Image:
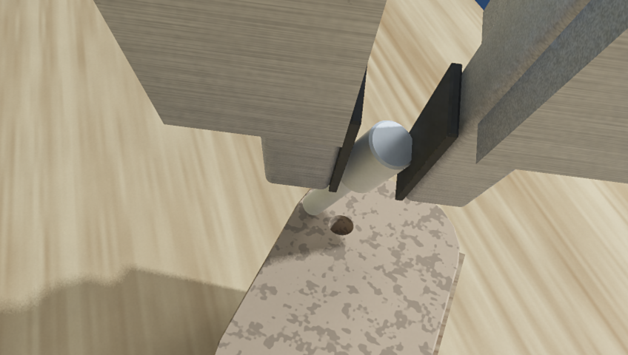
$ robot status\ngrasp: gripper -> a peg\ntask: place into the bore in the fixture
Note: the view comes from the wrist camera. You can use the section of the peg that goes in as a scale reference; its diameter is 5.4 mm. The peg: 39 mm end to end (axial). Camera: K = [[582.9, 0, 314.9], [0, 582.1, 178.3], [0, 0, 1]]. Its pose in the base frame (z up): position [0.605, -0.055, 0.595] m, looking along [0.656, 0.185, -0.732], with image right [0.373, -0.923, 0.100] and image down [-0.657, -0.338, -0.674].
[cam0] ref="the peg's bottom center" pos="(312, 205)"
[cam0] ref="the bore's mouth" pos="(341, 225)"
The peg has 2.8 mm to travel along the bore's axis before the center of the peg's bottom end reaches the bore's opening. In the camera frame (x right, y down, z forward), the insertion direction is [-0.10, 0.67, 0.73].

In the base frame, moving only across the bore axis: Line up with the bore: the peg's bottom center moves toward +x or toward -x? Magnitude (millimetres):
0.5 mm -x
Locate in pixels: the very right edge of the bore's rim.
(353, 227)
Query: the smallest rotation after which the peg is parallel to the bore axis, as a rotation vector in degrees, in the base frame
[-24, 11, 0]
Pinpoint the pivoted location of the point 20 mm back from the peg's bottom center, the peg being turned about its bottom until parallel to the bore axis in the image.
(321, 147)
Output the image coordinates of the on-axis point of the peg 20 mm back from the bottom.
(348, 177)
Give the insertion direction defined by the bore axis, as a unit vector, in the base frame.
[0.00, 0.00, -1.00]
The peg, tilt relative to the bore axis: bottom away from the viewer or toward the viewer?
away
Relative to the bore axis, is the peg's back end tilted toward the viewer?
yes
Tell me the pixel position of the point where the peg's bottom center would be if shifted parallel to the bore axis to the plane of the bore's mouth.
(311, 212)
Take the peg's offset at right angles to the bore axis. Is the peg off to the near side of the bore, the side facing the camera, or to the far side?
far
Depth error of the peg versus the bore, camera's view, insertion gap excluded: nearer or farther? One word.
farther
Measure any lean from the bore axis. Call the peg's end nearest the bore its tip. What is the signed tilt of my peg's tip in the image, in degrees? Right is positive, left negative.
-20.8°
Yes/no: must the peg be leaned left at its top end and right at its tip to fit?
yes
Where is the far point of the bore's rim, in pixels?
(342, 215)
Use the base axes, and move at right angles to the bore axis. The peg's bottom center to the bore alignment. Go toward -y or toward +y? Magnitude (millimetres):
8.2 mm -y
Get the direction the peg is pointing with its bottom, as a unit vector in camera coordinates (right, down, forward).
[-0.40, 0.33, 0.85]
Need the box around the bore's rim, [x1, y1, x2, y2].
[328, 215, 353, 235]
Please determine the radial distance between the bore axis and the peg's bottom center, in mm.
8.2
